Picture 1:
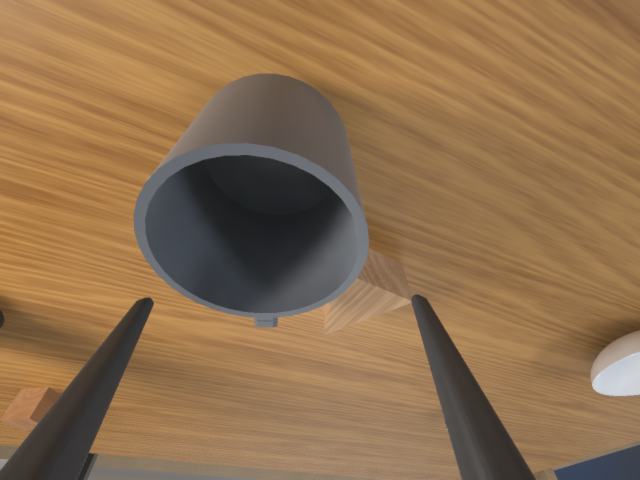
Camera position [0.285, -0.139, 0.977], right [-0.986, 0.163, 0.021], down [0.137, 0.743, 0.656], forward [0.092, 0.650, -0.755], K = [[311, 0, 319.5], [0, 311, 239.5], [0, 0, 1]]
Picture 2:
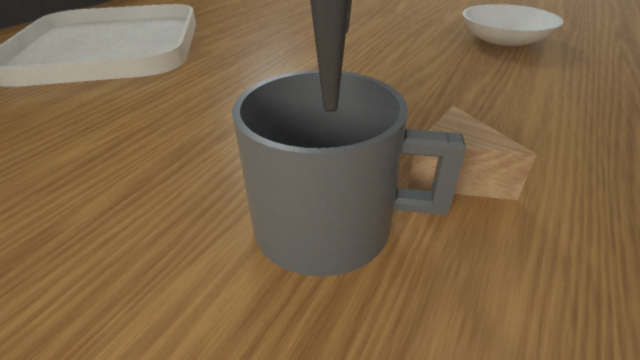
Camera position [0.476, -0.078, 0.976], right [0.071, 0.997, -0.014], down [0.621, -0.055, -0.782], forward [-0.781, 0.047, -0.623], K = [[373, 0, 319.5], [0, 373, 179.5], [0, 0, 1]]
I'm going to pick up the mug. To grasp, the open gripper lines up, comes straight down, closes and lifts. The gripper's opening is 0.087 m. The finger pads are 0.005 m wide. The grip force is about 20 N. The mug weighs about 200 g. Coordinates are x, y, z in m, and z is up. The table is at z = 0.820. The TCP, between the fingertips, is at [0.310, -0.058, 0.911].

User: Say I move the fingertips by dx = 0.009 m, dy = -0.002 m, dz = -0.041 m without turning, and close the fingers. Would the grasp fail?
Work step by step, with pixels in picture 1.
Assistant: Open fingertips: [167, 223] and [367, 222]
Their height above the table: 0.050 m
Way in: clear.
The fingers overlap it by 0.026 m from their tips.
Width at the pads: 0.078 m
Once gripped, the pads press on it about 10° from head-on.
Weight: about 200 g
Center of mass: [268, 196], 0.002 m horizontally from the middle of where it's gripped
The pads can hold that.
Answer: No.

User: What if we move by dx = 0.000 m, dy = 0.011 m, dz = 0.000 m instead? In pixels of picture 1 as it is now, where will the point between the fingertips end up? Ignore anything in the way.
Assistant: [290, 318]

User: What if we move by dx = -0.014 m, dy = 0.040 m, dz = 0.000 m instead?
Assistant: [340, 354]

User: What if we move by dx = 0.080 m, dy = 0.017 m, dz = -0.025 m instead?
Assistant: [125, 298]

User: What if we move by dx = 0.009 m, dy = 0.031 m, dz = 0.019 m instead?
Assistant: [276, 399]

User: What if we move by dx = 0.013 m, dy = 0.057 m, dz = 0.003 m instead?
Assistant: [284, 385]

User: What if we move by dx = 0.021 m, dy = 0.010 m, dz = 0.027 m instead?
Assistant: [218, 402]

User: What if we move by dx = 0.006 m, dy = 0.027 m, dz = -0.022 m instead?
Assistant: [288, 300]

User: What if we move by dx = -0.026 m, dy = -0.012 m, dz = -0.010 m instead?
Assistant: [353, 243]
